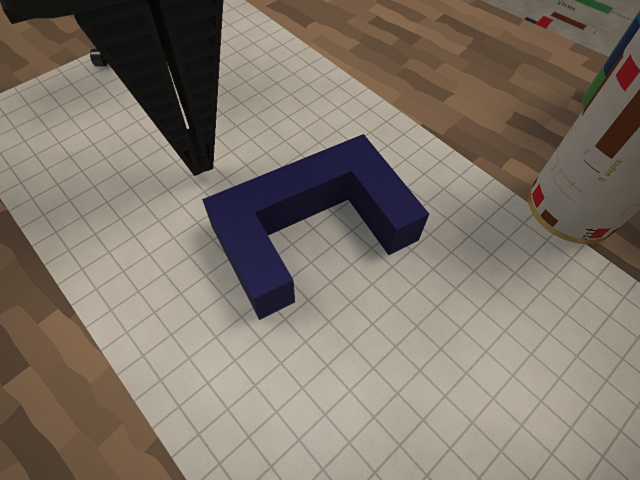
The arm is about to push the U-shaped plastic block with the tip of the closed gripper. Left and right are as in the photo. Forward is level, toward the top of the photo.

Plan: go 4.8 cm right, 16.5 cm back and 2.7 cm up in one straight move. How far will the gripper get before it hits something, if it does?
About 3.1 cm
